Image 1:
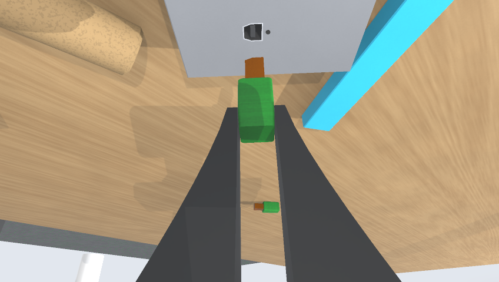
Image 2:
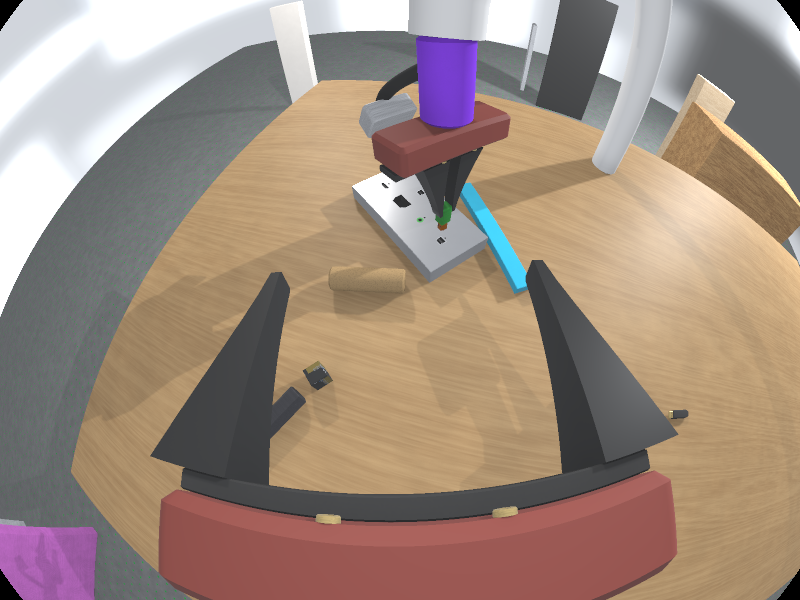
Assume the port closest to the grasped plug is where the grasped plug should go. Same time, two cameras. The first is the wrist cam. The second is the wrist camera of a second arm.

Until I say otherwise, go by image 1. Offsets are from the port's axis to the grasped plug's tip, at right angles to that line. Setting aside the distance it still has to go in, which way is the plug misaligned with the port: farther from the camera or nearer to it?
Nearer
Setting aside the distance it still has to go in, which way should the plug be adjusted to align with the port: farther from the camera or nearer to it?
Farther
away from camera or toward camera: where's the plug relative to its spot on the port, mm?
toward camera, 1.1 mm
